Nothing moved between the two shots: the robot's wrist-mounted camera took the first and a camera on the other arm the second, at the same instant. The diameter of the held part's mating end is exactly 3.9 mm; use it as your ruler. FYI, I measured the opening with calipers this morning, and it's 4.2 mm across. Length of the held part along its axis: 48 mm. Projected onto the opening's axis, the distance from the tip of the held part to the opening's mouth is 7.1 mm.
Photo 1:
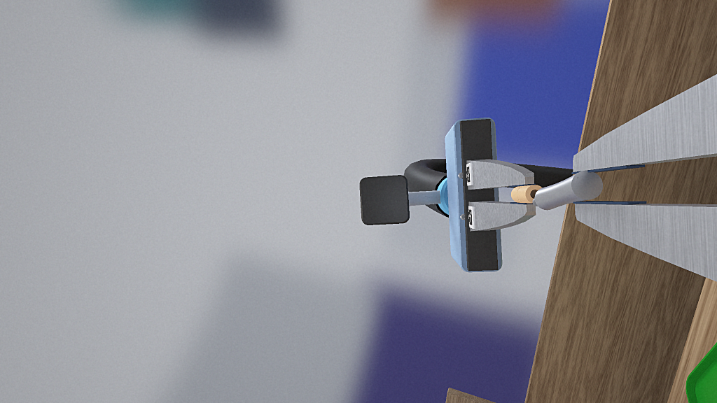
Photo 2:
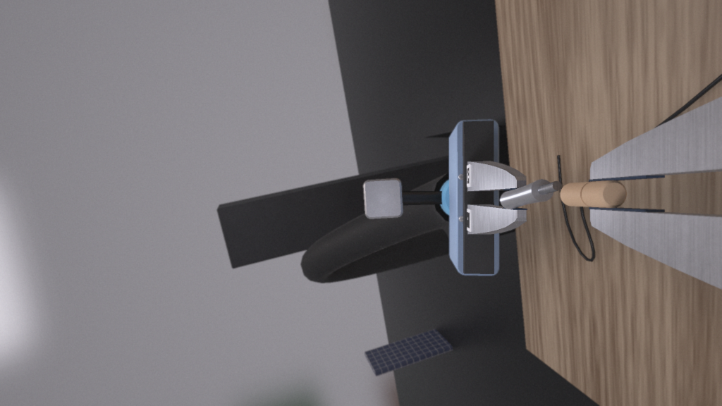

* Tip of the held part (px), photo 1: (536, 202)
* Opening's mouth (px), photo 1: (535, 194)
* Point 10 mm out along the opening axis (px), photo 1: (543, 194)
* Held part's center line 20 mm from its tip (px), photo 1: (553, 196)
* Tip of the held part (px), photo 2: (557, 185)
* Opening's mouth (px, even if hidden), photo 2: (571, 194)
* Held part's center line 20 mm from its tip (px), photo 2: (534, 192)
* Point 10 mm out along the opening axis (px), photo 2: (558, 194)
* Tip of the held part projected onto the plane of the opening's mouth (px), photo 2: (566, 185)
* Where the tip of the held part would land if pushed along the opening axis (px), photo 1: (531, 201)

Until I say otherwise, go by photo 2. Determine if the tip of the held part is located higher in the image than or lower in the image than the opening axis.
Higher

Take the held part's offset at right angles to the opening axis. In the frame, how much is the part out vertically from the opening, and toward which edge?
3 mm, toward the top edge

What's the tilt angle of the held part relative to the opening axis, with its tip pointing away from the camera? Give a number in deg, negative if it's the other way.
1

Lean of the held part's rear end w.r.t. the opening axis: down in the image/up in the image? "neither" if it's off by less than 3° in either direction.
Down

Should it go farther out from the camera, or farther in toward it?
Farther out from the camera, 2 mm.

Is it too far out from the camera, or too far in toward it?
Too far in toward the camera, 2 mm.

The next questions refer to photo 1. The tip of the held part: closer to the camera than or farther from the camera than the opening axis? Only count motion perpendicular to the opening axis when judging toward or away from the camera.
Closer

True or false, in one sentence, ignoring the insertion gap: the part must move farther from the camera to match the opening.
True, it must move farther from the camera.

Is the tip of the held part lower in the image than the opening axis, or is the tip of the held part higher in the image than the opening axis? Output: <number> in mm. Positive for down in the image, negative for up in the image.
3

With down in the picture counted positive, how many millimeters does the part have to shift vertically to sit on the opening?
-3 mm

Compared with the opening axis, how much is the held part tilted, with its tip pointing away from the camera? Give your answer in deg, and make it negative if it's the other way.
1
